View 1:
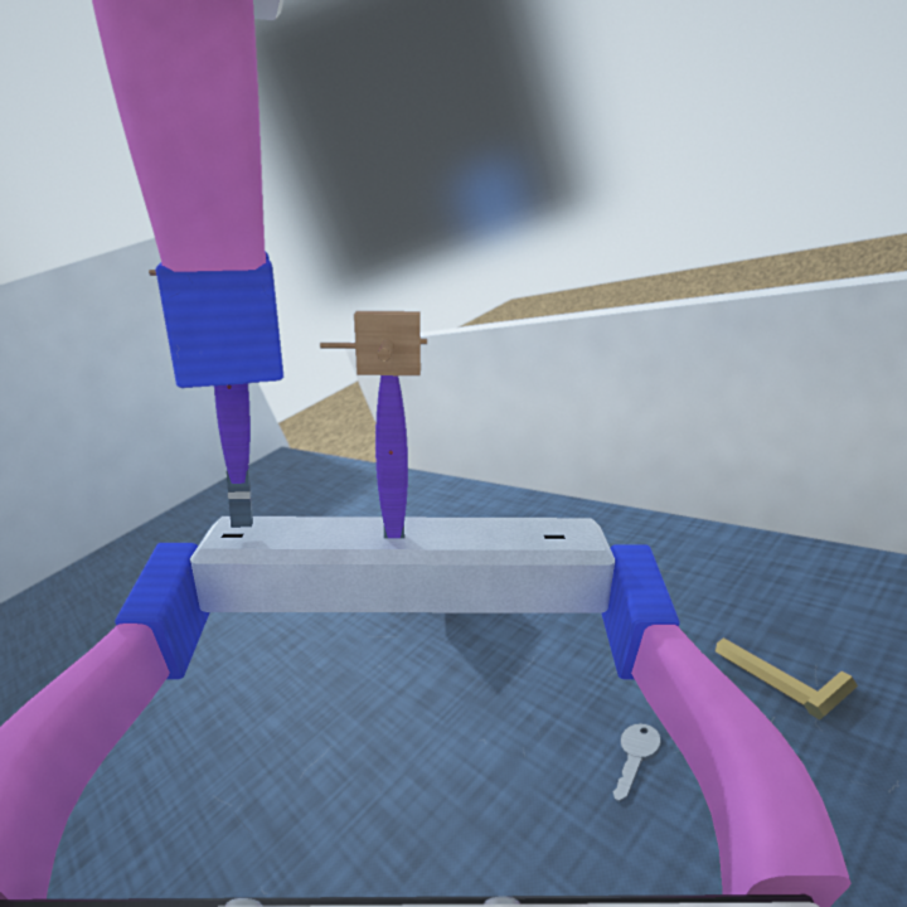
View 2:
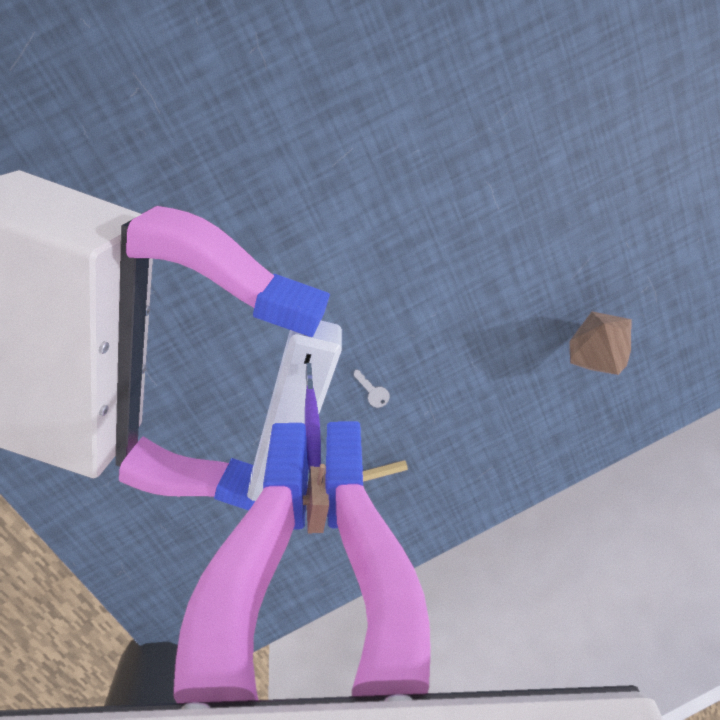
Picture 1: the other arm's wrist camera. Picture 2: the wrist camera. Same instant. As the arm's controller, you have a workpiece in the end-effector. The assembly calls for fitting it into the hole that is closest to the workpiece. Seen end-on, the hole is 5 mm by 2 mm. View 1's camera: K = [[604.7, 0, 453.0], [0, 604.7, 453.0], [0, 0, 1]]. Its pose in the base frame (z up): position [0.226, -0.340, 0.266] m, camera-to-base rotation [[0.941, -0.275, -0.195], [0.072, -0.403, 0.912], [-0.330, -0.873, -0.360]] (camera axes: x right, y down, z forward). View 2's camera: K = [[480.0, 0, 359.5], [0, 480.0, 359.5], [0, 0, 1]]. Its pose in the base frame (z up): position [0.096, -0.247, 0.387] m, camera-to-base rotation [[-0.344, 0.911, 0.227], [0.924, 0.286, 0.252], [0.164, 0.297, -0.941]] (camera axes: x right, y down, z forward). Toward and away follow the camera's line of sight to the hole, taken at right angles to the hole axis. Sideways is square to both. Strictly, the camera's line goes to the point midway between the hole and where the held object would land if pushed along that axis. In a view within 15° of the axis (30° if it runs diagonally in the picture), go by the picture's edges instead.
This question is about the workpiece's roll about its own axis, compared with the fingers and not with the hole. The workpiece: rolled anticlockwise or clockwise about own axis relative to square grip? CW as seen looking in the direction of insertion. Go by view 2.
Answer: Clockwise

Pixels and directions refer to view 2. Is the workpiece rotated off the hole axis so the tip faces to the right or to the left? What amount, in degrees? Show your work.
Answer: Tip at (308, 367)
50 mm back along its center line: (315, 476)
If it were straight, that would be at (299, 471)
The difference has a component of 16.2 px to the right
At about 3.44 px/mm, that's 16.2 / 3.44 = 4.7 mm
Its rear end leans asin(4.7 / 50) = 5° that way, so its tip points to the left
So: Left, 5 deg

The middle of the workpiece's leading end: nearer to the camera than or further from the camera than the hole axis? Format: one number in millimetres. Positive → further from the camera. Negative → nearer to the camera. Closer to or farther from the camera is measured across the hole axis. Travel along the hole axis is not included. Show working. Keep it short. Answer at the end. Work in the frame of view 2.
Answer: View 2: tip at (308, 367), hole at (307, 359)
View 1: tip at (242, 525), hole at (232, 535)
Let g be the gap along the axis, d the offset away from view 2's camera, and s the offset to the right in view 2
s ≈ 0.5 mm
In view 2 it looks 3.2 mm out along the axis: 0.59 g + 0.81 d = 3.2
In view 1 it looks 1.9 mm out along the axis: 0.87 g - 0.1 d + 0.49 s = 1.9
Solving: g = 2.2 mm, d = 2.4 mm
So: 2.4

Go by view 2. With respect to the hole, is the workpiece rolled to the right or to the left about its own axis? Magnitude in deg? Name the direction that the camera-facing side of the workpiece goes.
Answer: Left, 8 deg

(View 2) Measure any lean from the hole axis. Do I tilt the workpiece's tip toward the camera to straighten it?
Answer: No.
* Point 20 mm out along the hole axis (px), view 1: (220, 459)
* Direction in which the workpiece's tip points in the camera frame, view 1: [-0.04, 0.95, 0.31]
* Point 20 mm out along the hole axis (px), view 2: (304, 393)
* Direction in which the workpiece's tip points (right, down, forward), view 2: [-0.12, -0.63, 0.77]
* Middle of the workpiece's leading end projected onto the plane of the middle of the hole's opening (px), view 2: (308, 364)
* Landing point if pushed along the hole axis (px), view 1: (243, 533)
